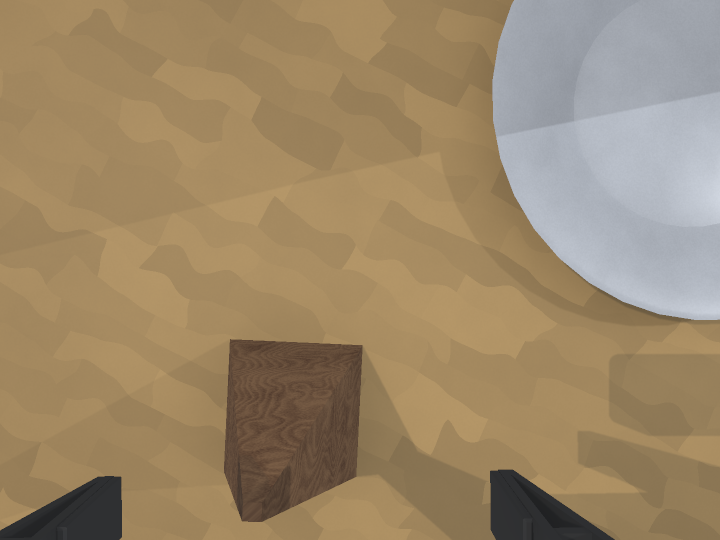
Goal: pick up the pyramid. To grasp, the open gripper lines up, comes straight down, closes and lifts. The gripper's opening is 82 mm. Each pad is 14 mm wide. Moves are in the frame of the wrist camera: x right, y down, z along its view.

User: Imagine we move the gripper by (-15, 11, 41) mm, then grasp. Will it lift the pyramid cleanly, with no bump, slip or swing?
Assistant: Yes

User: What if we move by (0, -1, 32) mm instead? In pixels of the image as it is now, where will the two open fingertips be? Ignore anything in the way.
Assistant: (175, 451) and (461, 446)

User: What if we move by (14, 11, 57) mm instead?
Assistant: (244, 459) and (488, 455)
